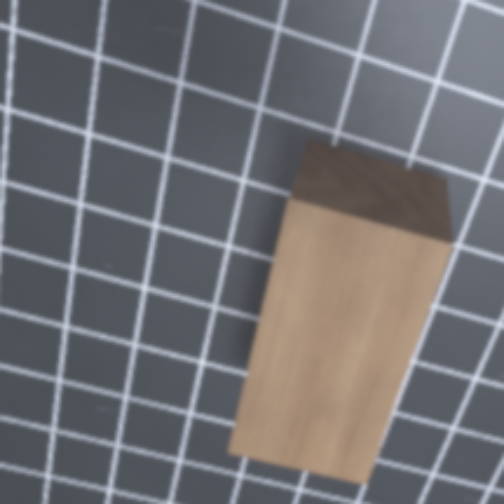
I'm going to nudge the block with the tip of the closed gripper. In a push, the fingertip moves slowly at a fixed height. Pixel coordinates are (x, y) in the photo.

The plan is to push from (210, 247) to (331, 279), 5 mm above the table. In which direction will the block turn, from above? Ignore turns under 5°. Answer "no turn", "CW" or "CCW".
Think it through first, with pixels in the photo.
In the photo, it goes mostly right.
The center of mass is at (338, 314). Projected to the push's height, it's at (342, 284).
The push's line passes through the center of mass.
Pushing right, through the center of mass, slides it with almost no turn.
Answer: no turn
